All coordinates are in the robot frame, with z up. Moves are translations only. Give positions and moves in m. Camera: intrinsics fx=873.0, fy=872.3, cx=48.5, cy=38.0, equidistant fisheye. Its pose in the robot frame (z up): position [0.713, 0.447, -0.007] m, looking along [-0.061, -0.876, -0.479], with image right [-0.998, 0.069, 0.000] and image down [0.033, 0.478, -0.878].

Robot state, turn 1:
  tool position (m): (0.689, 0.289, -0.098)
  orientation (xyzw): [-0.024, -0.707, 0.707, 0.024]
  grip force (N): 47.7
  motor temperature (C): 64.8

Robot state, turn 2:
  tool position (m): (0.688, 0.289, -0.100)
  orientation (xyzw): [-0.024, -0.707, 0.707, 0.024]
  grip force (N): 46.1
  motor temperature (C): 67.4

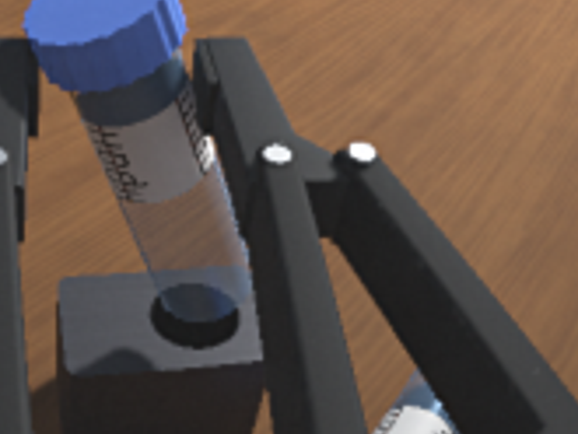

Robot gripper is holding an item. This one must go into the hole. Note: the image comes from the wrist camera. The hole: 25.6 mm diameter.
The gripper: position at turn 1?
(0.689, 0.289, -0.098)
